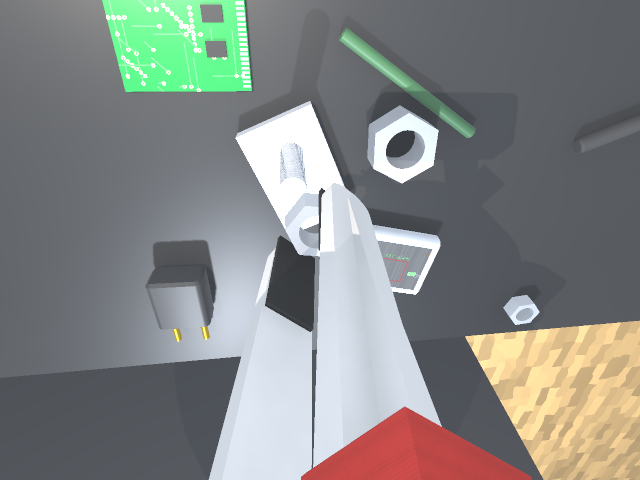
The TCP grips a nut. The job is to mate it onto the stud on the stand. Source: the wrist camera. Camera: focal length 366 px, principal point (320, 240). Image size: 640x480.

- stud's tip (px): (293, 190)
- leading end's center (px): (316, 217)
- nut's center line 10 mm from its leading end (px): (318, 232)
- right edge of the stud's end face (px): (306, 188)
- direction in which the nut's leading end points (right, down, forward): [-0.08, -0.53, 0.84]
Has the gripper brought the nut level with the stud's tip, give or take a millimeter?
no
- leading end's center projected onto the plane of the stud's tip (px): (311, 189)
